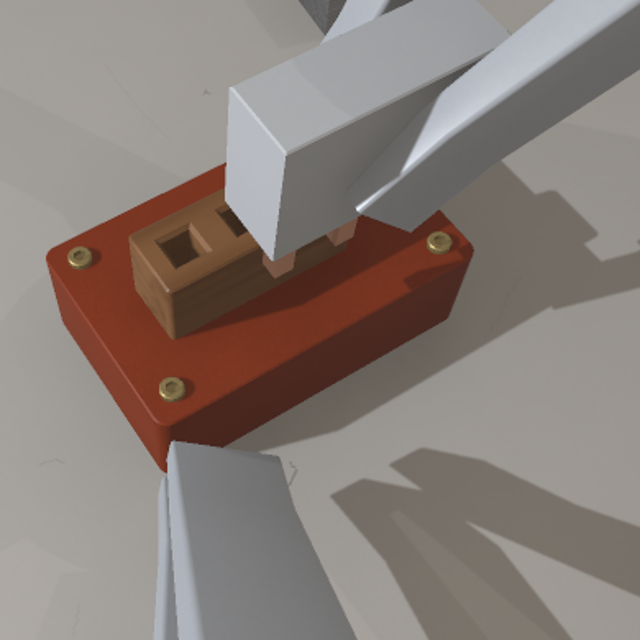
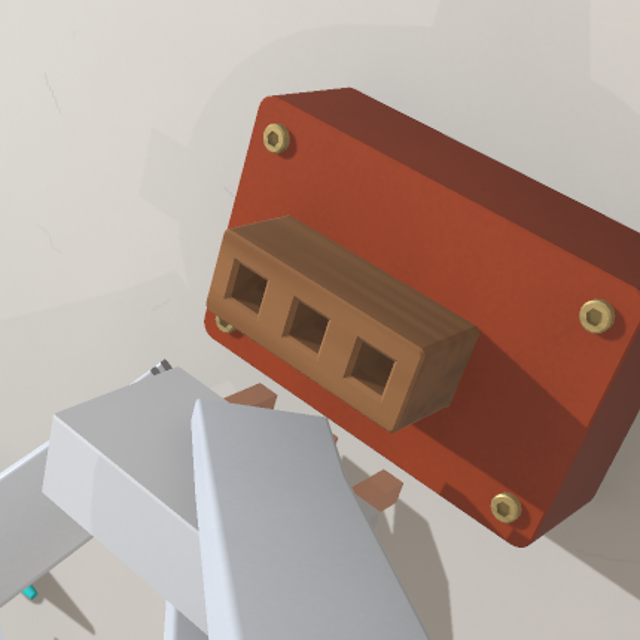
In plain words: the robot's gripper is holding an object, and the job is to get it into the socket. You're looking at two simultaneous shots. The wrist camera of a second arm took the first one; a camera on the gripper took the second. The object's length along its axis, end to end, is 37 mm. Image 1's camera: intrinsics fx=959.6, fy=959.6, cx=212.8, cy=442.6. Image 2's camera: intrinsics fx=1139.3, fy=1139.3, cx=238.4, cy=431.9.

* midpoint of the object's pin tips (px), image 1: (337, 233)
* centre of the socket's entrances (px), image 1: (243, 214)
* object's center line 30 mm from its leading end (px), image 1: (367, 101)
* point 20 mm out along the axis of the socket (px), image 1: (246, 128)
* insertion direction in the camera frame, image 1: [0.01, 0.43, 0.90]
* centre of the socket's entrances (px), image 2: (305, 328)
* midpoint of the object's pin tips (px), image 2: (325, 440)
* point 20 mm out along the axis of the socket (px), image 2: (212, 360)
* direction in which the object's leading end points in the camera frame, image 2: [0.67, -0.31, 0.68]
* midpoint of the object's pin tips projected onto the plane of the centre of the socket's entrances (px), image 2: (333, 437)
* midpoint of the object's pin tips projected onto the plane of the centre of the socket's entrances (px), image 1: (336, 240)

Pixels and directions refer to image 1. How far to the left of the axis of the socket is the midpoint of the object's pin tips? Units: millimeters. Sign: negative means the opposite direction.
-16.0

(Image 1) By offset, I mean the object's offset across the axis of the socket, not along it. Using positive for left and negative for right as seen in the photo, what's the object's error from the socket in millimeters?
-16.0 mm

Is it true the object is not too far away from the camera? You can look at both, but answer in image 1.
Yes

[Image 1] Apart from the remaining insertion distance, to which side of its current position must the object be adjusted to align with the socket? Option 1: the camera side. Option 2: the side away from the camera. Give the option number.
2

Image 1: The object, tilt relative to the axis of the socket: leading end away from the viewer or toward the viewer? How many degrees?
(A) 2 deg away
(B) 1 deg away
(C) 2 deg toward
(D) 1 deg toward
A

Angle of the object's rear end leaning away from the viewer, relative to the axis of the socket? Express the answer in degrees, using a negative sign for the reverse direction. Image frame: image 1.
-2

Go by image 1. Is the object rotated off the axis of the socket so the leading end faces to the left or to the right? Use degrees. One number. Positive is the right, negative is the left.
-1
